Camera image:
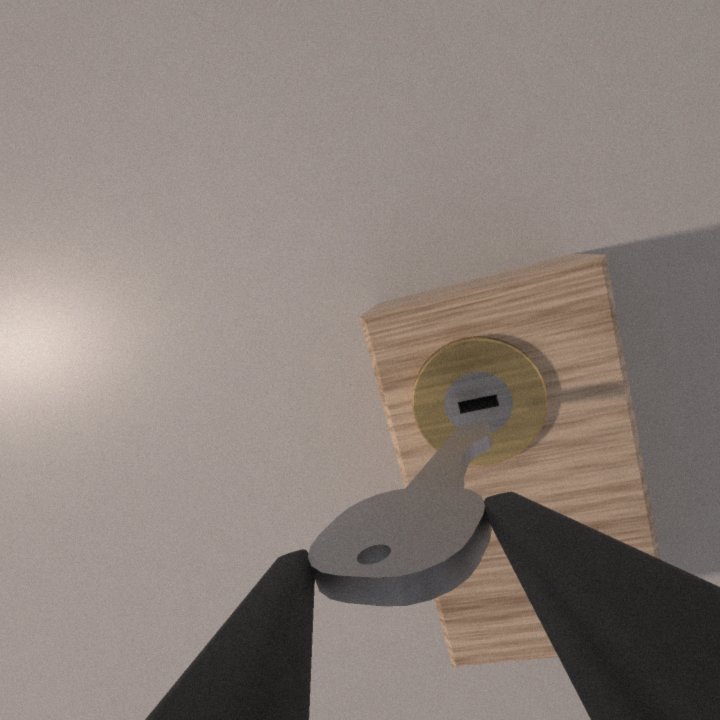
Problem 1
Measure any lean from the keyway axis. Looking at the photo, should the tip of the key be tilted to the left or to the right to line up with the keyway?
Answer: To the left.
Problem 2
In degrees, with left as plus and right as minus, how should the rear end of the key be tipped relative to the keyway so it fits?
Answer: -19°
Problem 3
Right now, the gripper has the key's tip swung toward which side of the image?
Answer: Right
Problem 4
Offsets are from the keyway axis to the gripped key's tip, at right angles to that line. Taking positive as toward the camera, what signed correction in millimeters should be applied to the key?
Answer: +1.2 mm
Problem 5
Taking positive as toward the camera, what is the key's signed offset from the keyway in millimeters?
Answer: -1.2 mm
